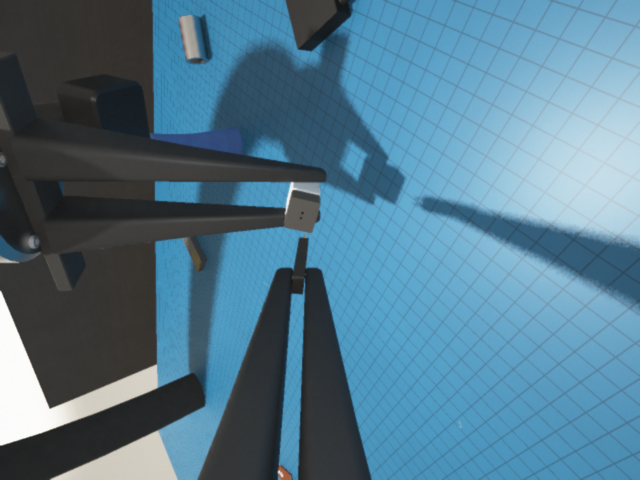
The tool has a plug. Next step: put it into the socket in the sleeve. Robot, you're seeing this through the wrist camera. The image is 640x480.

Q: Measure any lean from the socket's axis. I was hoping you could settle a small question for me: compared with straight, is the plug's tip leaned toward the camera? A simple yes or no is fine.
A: No

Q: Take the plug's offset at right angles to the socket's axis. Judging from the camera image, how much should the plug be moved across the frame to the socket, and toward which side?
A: 1 mm toward the left

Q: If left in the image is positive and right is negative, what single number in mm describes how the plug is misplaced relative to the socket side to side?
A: -1 mm

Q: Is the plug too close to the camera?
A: No.

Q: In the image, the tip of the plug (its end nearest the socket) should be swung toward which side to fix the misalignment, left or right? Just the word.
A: left

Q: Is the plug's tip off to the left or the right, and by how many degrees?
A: The right, 2.9°
